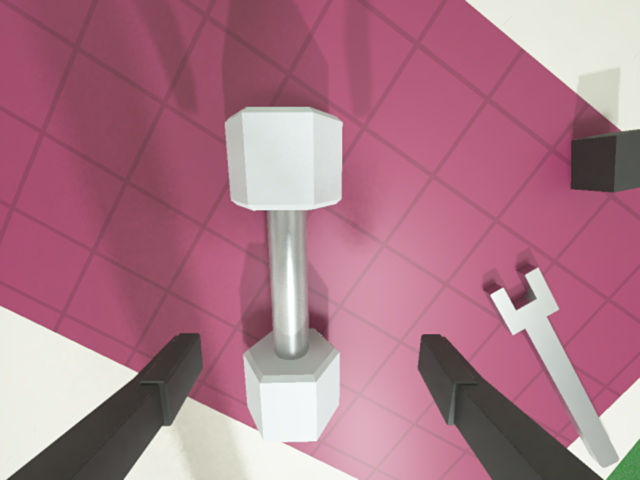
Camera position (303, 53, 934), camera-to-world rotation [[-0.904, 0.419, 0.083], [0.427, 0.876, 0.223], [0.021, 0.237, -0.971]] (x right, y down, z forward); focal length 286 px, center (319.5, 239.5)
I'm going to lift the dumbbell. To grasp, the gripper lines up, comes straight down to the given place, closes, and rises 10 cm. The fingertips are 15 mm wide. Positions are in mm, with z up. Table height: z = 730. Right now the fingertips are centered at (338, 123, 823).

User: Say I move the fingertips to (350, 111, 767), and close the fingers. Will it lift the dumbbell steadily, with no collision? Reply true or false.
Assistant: false

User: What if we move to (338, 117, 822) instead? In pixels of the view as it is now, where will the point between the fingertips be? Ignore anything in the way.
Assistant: (305, 339)

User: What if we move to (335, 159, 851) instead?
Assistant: (358, 471)
